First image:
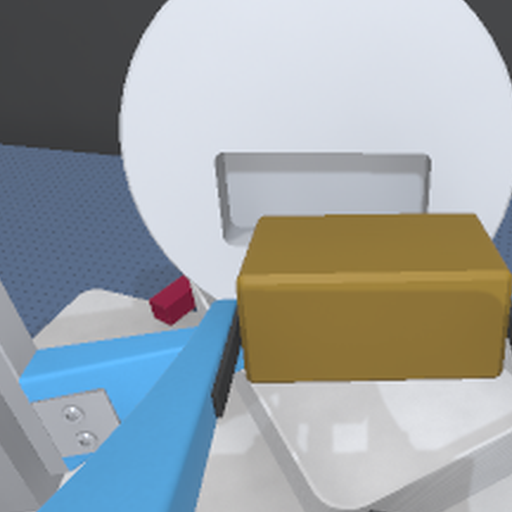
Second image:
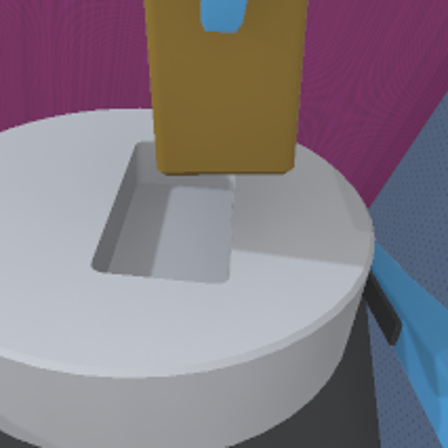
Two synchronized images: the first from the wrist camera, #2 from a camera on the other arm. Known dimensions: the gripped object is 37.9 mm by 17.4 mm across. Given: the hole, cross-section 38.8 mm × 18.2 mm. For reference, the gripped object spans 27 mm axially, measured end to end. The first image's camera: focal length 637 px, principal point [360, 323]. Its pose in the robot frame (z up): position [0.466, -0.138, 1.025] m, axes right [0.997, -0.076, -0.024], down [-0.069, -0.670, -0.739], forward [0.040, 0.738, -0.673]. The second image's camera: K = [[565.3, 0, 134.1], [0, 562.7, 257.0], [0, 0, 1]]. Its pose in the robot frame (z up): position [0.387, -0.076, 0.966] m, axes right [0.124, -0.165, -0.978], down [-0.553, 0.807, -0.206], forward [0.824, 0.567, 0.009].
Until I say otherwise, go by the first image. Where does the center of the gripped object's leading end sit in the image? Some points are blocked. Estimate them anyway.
[367, 259]

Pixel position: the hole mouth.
[324, 201]

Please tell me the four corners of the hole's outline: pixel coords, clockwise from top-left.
[213, 152], [432, 153], [425, 246], [224, 245]

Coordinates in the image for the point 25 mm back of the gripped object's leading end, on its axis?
[374, 326]

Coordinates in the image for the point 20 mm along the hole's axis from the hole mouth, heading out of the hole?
[318, 249]

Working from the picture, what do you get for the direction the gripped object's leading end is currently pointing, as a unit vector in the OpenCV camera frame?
[-0.03, -0.47, 0.88]

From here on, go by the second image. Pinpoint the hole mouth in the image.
[174, 199]

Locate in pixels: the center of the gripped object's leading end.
[227, 120]

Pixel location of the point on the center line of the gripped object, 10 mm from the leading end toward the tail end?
[227, 53]

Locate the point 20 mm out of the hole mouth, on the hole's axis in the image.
[179, 71]

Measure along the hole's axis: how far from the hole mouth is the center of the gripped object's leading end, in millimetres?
10.0 mm

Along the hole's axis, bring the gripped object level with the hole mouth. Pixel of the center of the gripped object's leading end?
[221, 177]

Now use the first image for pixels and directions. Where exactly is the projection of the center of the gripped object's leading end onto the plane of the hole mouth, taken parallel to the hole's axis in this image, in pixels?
[367, 235]

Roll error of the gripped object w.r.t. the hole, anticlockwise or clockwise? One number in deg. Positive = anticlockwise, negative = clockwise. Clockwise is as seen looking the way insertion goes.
0.9

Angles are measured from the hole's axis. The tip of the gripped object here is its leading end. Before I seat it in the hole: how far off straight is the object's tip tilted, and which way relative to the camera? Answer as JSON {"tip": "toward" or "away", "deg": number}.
{"tip": "away", "deg": 5.0}

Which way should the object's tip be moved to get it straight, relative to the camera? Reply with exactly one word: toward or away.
toward

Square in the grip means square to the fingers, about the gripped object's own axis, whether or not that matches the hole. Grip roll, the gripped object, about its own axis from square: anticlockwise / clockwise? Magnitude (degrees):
Clockwise, 1.3 degrees

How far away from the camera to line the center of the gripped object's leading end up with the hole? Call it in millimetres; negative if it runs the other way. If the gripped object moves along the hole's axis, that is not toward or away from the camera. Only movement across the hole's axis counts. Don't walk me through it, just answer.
-6.6

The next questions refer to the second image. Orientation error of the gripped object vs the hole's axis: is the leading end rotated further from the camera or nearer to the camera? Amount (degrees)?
Nearer, 1.3 degrees

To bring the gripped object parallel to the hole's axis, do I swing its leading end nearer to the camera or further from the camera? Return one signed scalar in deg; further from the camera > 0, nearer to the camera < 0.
1.3
